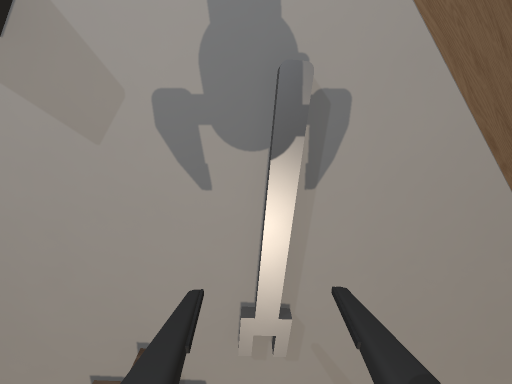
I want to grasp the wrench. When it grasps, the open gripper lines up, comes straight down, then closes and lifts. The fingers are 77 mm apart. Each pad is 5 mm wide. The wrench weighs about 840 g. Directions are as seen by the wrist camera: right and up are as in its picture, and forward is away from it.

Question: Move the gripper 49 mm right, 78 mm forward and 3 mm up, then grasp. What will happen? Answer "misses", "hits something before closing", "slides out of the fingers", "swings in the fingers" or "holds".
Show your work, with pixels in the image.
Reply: Open fingertips: (274, 252) and (355, 251)
Their height above the table: 4 mm
Way in: a finger hits the wrench at (275, 256).
Answer: hits something before closing

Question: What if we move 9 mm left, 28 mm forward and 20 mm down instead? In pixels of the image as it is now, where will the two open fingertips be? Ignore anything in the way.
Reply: (201, 301) and (306, 299)
